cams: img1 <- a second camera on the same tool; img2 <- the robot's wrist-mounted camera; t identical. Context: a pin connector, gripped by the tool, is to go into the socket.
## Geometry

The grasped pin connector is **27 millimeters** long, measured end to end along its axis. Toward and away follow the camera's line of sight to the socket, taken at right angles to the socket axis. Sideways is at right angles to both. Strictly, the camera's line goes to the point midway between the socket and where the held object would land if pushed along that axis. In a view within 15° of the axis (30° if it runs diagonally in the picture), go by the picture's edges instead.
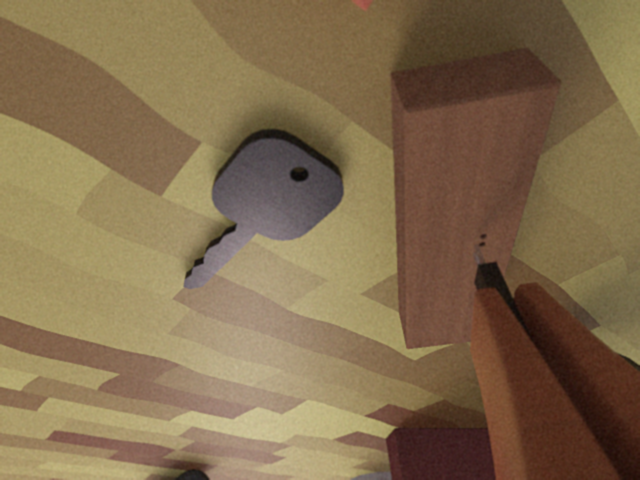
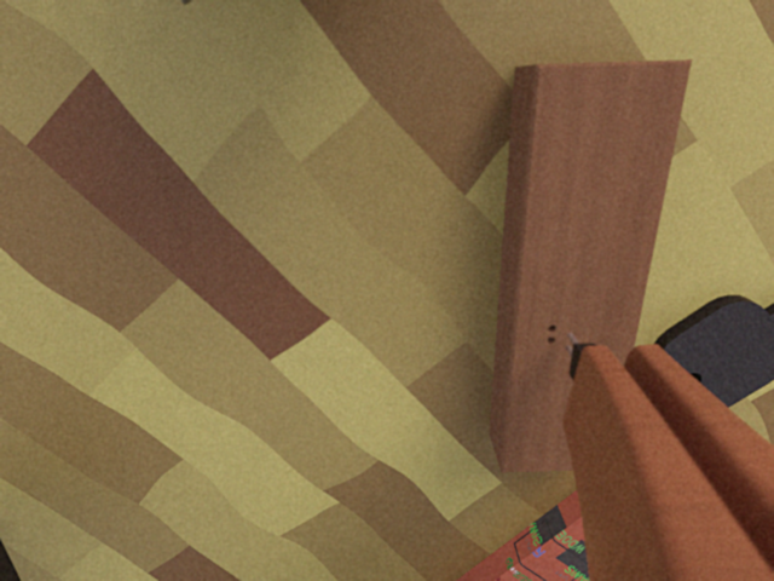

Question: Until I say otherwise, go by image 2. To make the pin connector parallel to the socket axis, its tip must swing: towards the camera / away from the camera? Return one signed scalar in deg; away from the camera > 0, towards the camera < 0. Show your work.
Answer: Tip at [568, 341]
10 mm back along its center line: [590, 371]
If it were straight, that would be at [590, 371]
The difference has a component of 0.0 px towards the camera
At about 5.02 px/mm, that's 0.0 / 5.02 = 0.0 mm
Its tail end leans asin(0.0 / 10) = 0° that way
=> 0
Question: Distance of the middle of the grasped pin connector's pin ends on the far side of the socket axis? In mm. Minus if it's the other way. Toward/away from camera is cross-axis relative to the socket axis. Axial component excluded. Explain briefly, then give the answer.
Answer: Image 2: tip at [568, 341], socket at [551, 334]
Image 1: tip at [475, 249], socket at [483, 240]
Let g be the gap along the axis, d the offset away from image 2's camera, and s the offset to the right in image 2
s ≈ 1.8 mm
In image 2 it looks 2.5 mm out along the axis: 0.56 g + 0.83 d - 0.01 s = 2.5
In image 1 it looks 1.2 mm out along the axis: 0.79 g - 0.59 d + 0.15 s = 1.2
Solving: g = 2.3 mm, d = 1.5 mm
=> 1.5
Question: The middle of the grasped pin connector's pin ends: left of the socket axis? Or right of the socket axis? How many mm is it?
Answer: Right, 1.8 mm
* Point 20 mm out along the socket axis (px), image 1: [520, 322]
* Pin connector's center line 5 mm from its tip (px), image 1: [483, 268]
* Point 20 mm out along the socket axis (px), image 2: [595, 399]
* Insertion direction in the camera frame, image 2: [-0.01, -0.39, 0.92]
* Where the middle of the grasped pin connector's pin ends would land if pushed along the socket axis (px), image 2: [564, 335]
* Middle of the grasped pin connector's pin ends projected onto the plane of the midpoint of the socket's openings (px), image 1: [471, 241]
